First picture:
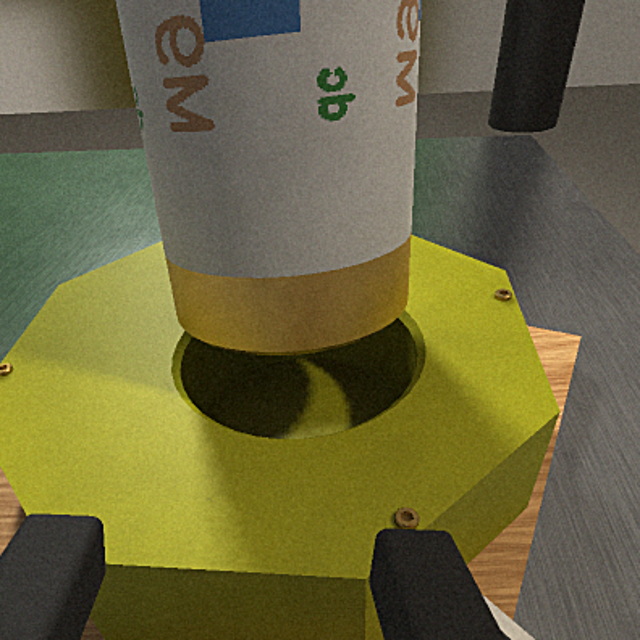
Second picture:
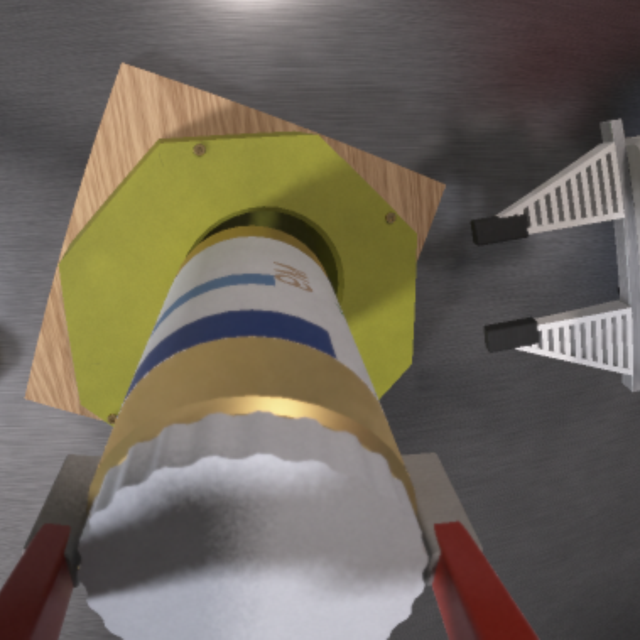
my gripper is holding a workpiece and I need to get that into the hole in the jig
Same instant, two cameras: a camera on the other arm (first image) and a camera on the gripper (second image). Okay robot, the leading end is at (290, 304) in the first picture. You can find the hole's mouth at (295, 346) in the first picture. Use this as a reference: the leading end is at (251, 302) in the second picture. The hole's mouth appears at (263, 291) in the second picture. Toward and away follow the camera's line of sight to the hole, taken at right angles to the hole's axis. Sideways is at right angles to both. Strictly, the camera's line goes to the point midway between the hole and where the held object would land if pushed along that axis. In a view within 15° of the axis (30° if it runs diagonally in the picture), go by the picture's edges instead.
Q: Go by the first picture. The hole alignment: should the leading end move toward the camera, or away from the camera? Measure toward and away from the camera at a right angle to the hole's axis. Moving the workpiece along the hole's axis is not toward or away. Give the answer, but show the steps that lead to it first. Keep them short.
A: The first picture: leading end at (290, 304), hole at (295, 346)
The second picture: leading end at (251, 302), hole at (263, 291)
Let g be the gap along the axis, d the offset away from the first picture's camera, and s the offset to the right in the first picture
s ≈ -0.2 mm
In the first picture it looks 11.5 mm out along the axis: 0.79 g + 0.61 d = 11.5
In the second picture it looks -6.3 mm across the axis (right is positive): -0.93 d + 0.36 s = -6.3
Solving: g = 9.4 mm, d = 6.7 mm
=> toward

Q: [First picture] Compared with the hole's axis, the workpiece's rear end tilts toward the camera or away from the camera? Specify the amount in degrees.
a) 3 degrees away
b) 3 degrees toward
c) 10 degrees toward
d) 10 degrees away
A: d
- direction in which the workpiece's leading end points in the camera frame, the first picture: [0.09, 0.85, 0.51]
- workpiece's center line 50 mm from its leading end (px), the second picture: (251, 358)
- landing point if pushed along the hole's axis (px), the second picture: (247, 295)
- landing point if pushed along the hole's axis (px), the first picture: (293, 332)

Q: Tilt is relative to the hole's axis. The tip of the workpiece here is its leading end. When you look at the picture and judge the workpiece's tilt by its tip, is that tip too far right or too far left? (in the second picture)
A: The tip is too far right.

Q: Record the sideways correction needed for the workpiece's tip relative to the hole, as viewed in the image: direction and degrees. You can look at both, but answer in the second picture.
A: Left, 9°
